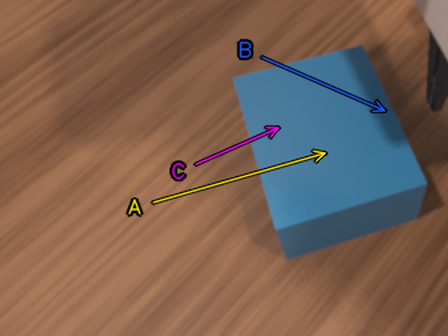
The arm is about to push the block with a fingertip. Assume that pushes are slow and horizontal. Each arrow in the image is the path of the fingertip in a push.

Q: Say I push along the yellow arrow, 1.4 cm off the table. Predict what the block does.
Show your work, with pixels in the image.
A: The push goes from (153, 202) to (324, 153).
In the image, it goes mostly right.
The center of mass is at (325, 149).
The push's line passes through the center of mass.
Pushing right, through the center of mass, slides it with almost no turn.
Answer: It slides along with almost no turn.
